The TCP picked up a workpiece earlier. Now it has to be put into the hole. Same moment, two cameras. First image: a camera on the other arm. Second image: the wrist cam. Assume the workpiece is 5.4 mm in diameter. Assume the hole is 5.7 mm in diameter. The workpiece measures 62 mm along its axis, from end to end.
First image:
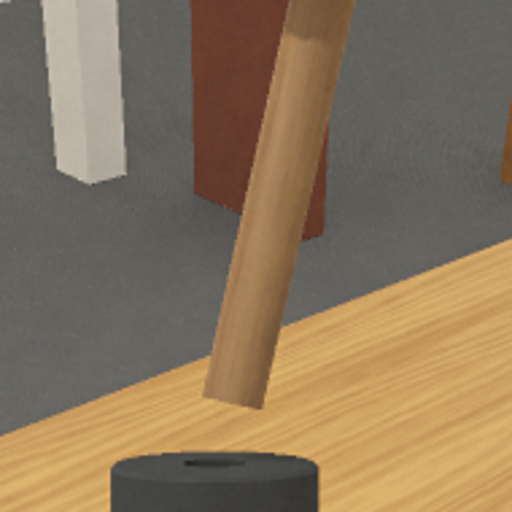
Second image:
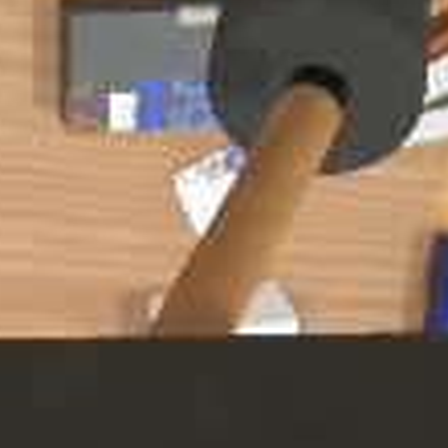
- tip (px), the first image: [231, 403]
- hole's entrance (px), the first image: [214, 463]
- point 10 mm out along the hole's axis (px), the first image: [213, 349]
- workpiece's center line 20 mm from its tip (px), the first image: [283, 172]
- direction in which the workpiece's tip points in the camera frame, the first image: [-0.22, 0.97, 0.13]
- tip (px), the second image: [308, 113]
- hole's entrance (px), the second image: [315, 92]
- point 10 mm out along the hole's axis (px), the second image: [306, 167]
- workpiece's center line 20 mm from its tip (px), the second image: [239, 243]
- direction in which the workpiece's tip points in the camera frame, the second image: [0.32, -0.56, 0.76]
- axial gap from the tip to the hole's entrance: 5.4 mm
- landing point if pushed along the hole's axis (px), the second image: [313, 74]
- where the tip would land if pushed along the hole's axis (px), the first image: [232, 464]
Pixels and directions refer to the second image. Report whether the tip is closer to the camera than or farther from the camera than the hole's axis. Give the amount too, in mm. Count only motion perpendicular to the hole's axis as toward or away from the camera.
1.8 mm closer
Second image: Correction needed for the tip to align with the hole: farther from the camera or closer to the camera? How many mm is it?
1.8 mm farther
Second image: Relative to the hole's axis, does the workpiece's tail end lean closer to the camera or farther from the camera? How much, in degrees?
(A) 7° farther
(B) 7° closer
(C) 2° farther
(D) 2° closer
B
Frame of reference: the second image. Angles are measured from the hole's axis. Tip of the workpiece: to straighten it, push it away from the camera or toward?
Toward
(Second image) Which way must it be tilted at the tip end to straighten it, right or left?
left
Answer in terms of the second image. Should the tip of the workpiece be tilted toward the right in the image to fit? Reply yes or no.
no
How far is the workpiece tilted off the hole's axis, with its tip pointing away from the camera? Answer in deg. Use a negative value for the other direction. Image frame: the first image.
-3
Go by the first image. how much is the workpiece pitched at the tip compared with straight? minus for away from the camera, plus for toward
+3°
